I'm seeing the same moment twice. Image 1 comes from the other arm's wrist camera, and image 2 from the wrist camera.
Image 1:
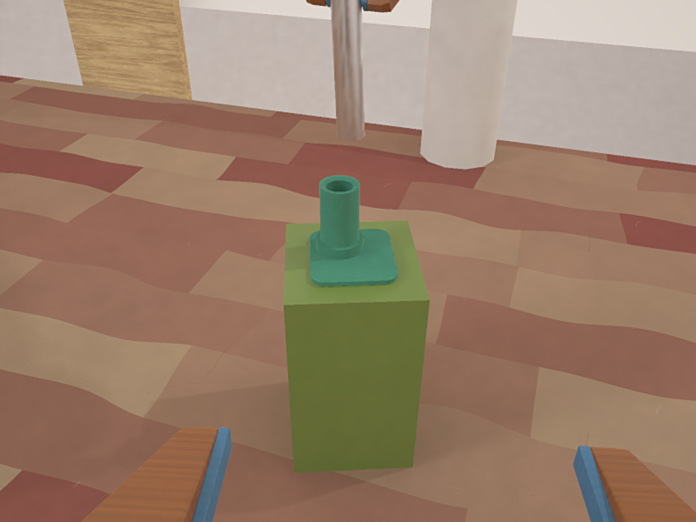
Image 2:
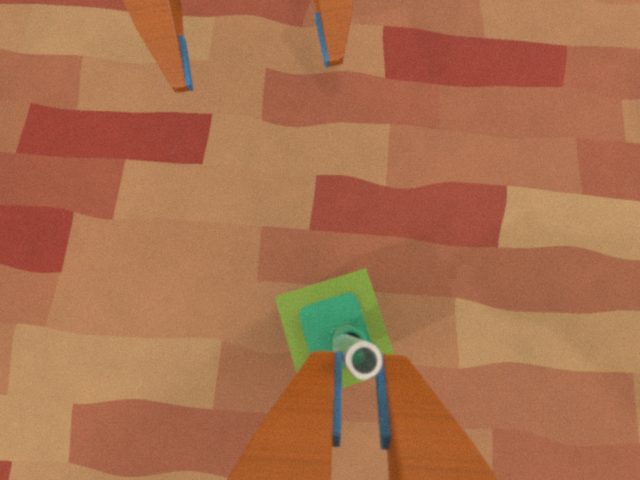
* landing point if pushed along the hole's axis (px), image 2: (342, 342)
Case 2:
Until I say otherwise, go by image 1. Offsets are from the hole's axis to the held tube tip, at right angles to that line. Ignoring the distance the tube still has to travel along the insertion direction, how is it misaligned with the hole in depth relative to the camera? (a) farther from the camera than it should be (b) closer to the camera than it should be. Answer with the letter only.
b
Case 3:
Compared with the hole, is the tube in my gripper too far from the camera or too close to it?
It's too close to the camera.
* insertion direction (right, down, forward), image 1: [-0.01, 0.83, 0.56]
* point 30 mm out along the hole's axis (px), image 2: (355, 348)
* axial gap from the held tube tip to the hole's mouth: 23.7 mm
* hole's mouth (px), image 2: (351, 343)
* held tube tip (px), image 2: (344, 346)
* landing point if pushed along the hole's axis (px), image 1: (350, 186)
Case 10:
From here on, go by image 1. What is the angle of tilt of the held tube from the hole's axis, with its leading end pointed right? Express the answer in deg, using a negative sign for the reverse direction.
+2.5
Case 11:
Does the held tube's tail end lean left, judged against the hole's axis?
yes
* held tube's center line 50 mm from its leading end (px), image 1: (346, 10)
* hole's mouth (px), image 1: (339, 184)
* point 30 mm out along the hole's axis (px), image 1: (339, 119)
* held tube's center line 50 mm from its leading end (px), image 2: (357, 355)
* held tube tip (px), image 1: (350, 135)
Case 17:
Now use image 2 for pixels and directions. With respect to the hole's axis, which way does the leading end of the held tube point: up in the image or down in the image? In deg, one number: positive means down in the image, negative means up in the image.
+1.1
